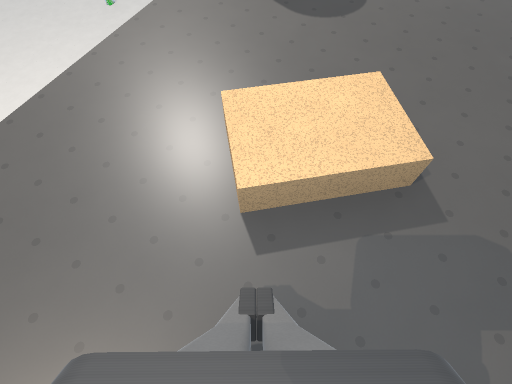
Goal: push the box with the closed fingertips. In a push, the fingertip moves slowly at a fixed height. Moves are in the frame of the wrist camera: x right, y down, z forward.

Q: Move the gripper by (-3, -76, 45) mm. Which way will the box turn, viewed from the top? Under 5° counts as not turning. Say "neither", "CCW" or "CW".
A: CW

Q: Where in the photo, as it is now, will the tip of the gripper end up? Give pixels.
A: (251, 137)

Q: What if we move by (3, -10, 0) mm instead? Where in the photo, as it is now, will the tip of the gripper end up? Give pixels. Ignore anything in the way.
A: (264, 275)

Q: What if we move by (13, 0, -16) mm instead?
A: (293, 316)
